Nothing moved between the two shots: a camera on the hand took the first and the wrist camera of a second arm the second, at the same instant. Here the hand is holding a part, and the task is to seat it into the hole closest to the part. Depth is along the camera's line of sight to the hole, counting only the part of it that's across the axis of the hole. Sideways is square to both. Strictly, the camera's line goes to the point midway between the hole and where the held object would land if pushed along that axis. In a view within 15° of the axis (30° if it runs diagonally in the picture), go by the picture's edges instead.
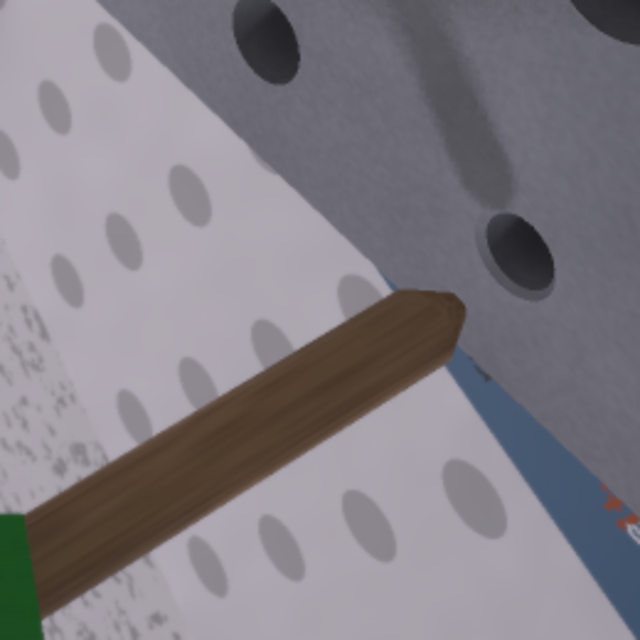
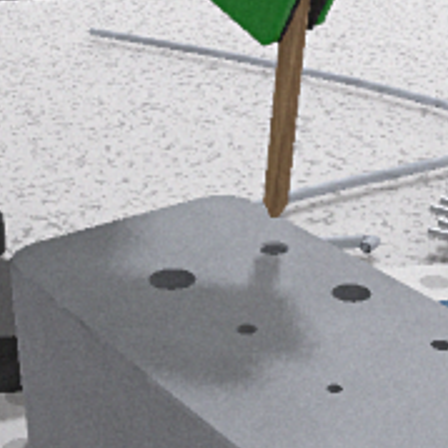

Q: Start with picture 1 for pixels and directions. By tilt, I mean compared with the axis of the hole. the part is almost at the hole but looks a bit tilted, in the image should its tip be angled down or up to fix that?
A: its tip should be angled down.
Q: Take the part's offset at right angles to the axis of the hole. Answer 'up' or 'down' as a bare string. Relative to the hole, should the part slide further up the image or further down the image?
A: up
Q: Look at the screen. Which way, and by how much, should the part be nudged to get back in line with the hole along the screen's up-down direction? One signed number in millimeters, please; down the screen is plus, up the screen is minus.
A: -1 mm
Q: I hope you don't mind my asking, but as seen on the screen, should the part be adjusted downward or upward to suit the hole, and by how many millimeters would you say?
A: Upward, 1 mm
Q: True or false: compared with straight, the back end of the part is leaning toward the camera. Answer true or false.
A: false
